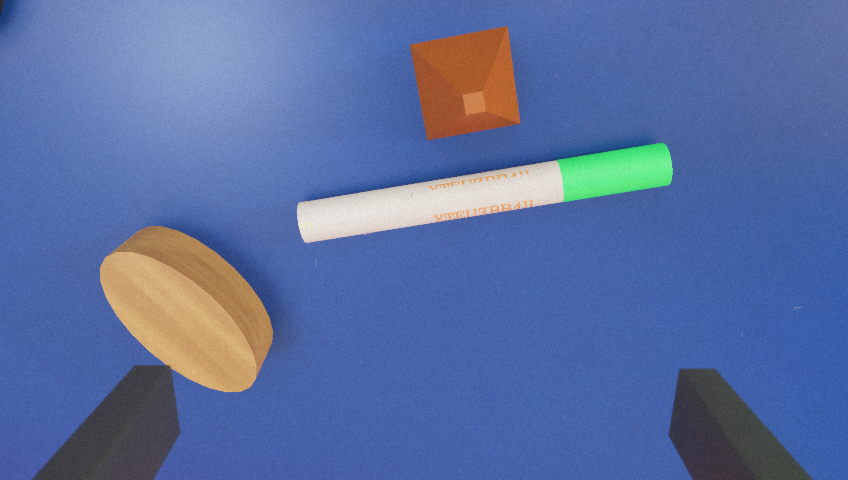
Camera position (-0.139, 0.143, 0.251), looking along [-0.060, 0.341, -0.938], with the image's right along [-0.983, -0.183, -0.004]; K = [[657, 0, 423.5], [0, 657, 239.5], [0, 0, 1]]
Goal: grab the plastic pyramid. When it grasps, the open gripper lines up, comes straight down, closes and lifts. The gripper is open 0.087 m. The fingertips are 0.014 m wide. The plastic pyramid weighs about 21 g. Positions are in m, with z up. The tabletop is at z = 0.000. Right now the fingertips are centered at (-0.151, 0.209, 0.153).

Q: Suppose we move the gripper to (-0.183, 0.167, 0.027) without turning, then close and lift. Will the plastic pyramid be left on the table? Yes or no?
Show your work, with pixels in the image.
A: Open fingertips: (414, 96) and (672, 97)
Their height above the table: 0.027 m
Way in: clear.
The fingers overlap it by 0.019 m from their tips.
Width at the pads: 0.018 m
Once gripped, the pads press on it about 20° from head-on.
Weight: about 21 g
Center of mass: (468, 89), 0.001 m horizontally from the middle of where it's gripped
The pads can hold that.
Answer: No
